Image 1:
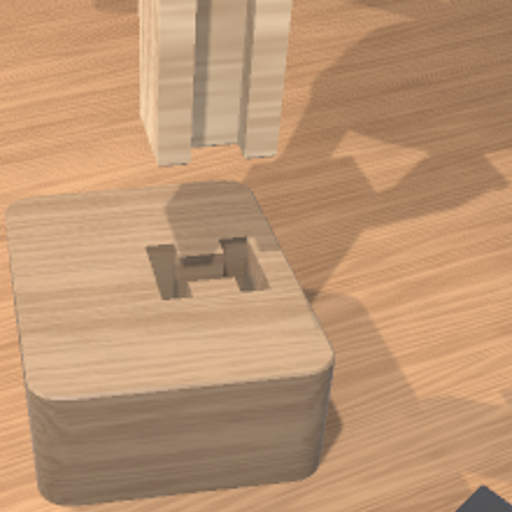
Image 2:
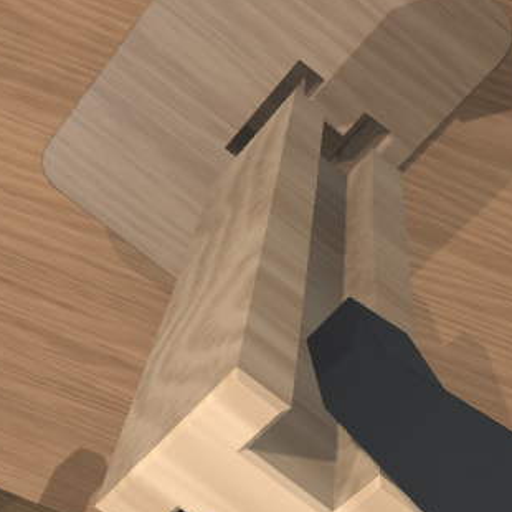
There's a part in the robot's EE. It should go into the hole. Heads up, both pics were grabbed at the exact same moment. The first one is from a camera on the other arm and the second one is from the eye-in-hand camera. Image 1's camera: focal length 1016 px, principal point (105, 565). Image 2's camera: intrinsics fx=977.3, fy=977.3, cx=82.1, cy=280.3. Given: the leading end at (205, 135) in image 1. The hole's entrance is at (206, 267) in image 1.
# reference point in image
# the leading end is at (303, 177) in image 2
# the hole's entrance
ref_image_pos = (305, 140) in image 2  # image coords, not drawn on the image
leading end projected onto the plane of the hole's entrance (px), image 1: (200, 264)
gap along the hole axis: 39.4 mm

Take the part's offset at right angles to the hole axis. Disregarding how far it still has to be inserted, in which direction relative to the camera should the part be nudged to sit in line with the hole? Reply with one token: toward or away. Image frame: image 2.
away

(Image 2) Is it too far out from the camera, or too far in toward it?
Too far in toward the camera, 2.3 mm.
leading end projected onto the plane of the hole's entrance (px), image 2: (306, 132)

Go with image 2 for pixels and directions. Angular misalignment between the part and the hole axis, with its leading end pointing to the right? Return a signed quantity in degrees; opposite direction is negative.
2

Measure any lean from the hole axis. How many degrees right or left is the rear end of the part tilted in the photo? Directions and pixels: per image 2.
2° left.

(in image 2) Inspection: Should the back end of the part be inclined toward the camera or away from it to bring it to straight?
The back end should be inclined 2° toward the camera.
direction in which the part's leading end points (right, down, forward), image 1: [0.03, 0.66, 0.75]
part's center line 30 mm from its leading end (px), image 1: (210, 21)
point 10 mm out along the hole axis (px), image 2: (305, 150)
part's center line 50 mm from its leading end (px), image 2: (290, 265)
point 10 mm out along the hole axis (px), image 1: (207, 236)
